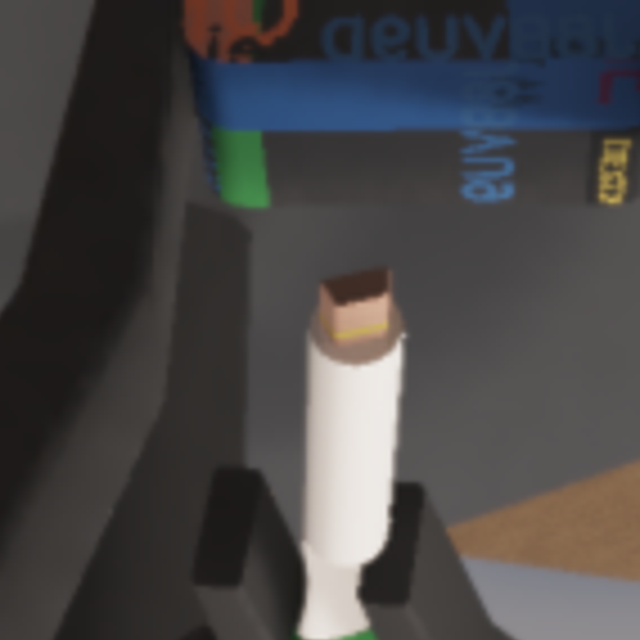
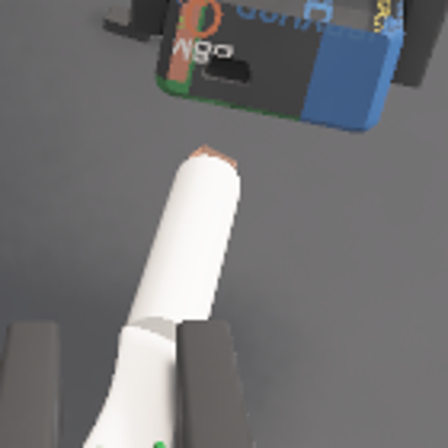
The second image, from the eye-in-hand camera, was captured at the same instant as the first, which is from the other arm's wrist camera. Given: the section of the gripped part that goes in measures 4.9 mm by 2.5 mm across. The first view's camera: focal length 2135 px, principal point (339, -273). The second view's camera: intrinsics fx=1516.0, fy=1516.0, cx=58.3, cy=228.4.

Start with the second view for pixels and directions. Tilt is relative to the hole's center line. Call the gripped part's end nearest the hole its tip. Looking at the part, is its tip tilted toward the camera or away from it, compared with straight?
away
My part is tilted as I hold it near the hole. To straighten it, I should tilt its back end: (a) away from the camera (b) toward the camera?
a
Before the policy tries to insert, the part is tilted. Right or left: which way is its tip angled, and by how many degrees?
Right, 3 degrees
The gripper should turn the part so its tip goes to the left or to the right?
So the tip goes to the left.
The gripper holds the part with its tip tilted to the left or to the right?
The tip is tilted to the right.
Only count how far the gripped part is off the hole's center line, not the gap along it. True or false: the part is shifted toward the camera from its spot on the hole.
True
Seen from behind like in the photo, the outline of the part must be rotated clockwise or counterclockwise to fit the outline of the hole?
counterclockwise
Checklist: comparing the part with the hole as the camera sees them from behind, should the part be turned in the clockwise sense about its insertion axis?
No
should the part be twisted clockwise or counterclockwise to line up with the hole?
counterclockwise
